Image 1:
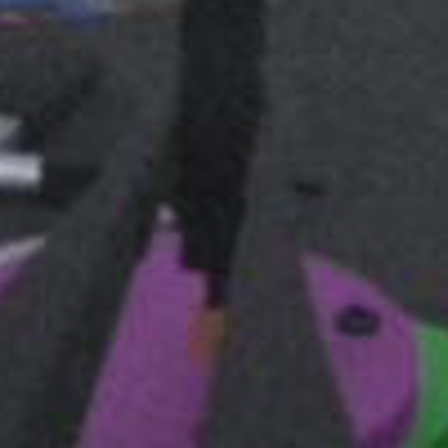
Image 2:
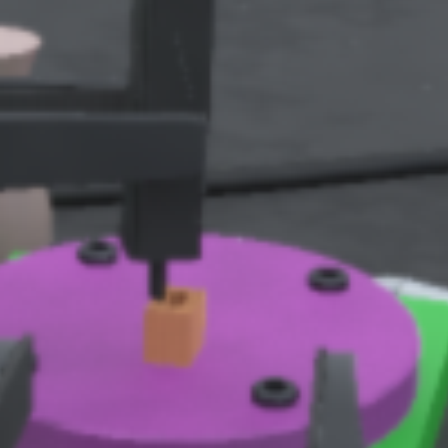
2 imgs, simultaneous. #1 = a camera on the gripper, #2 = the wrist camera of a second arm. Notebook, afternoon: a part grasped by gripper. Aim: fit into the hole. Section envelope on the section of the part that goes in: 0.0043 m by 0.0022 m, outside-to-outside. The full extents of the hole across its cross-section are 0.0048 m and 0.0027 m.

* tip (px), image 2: [156, 295]
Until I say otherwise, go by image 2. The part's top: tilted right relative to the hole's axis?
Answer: yes
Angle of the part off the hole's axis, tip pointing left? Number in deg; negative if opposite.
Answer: 2
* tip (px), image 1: [219, 306]
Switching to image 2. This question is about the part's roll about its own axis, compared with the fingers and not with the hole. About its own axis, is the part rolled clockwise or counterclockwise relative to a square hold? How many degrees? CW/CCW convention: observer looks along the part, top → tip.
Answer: Can't tell exactly from this view: somewhere between 6° clockwise and 27° counterclockwise. A closer look or another angle would help.
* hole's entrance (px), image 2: [175, 299]
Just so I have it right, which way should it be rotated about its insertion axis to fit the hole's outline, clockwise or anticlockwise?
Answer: Clockwise
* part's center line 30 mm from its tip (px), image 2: [169, 83]
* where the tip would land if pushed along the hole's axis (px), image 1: [219, 308]
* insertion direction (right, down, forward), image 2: [-0.06, 0.95, 0.31]
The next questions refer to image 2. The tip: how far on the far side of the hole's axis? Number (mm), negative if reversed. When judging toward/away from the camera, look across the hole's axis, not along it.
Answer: 0.6
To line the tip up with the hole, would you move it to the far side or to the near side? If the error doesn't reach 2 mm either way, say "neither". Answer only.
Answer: neither
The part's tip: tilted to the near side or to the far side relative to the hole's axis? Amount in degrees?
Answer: near side, 1°
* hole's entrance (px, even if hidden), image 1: [230, 300]
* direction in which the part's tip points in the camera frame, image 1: [-0.05, 0.98, 0.19]
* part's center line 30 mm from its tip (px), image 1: [222, 82]
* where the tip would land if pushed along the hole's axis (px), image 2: [156, 296]
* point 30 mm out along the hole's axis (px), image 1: [235, 81]
